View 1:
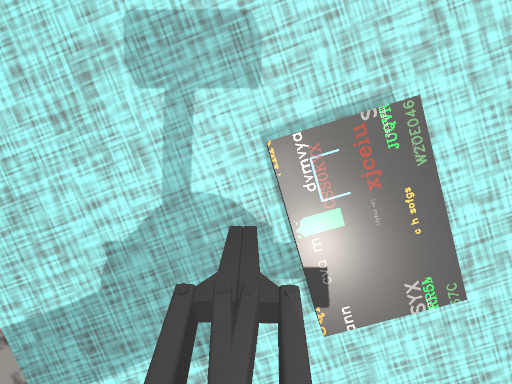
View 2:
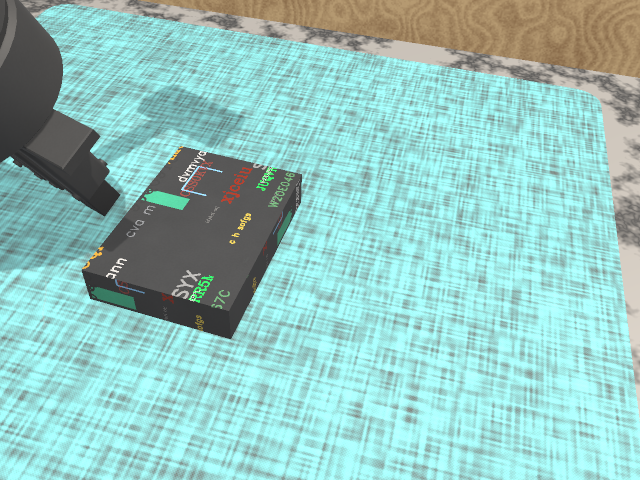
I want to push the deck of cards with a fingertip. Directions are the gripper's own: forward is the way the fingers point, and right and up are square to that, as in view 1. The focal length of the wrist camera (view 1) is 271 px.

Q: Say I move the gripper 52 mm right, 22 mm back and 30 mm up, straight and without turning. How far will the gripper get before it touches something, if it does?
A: About 21 mm

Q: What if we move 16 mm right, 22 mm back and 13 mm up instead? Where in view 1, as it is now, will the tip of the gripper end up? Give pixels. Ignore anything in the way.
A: (276, 249)

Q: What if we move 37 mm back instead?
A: (237, 300)
